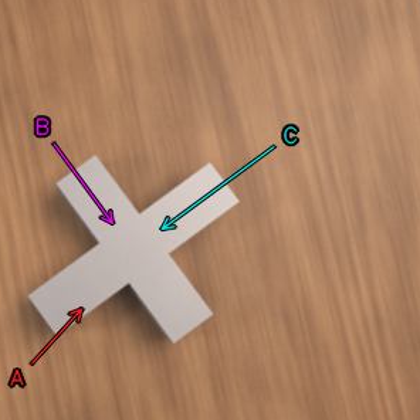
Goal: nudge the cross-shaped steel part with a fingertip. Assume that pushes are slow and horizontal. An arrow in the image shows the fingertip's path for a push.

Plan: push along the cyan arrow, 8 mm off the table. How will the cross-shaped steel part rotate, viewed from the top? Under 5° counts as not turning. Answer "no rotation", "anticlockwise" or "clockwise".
no rotation

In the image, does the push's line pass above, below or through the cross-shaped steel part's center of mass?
Through it

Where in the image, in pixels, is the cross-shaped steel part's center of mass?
(132, 249)

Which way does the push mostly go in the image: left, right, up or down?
left

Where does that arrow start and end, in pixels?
From (274, 146) to (162, 228)
